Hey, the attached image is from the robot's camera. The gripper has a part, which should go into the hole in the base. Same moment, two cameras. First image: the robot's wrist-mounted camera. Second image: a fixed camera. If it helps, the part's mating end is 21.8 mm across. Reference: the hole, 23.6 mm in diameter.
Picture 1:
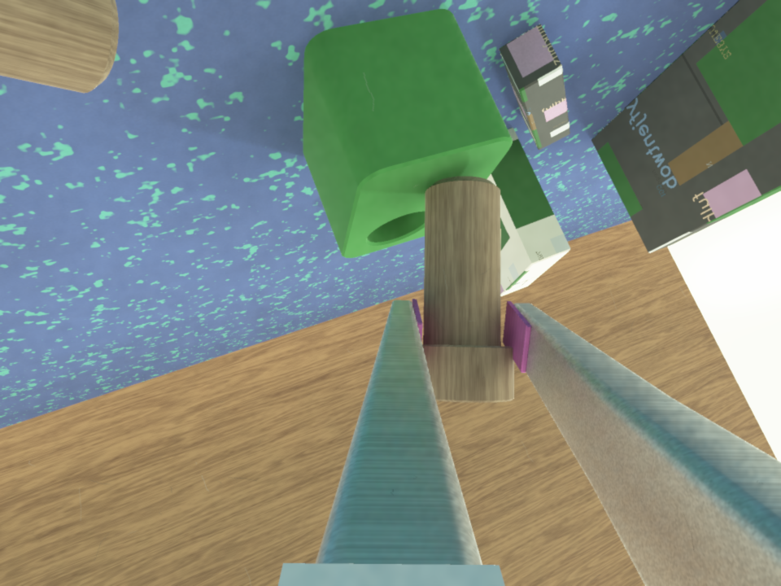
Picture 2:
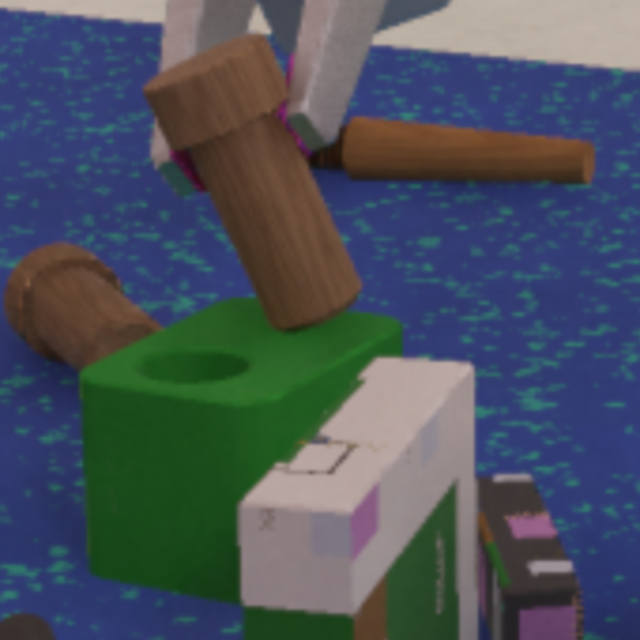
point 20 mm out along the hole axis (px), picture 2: (190, 272)
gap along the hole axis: 4 mm
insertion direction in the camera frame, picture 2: [0.02, 0.97, 0.22]
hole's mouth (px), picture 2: (194, 364)
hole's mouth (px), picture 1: (399, 229)
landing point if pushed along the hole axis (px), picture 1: (457, 175)
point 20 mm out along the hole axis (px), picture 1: (420, 281)
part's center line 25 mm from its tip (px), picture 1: (461, 270)
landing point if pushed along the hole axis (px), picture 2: (320, 329)
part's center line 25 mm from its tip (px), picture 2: (272, 210)

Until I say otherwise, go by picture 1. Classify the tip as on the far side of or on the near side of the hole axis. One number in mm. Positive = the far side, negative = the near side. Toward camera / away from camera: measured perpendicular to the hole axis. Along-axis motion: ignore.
-25
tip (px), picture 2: (320, 313)

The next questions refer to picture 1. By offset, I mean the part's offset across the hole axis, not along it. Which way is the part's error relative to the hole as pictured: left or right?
Right

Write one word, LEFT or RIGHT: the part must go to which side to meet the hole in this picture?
LEFT
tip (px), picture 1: (462, 186)

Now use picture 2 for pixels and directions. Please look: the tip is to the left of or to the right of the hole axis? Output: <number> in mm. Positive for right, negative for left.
27

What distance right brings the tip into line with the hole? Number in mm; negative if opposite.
-27
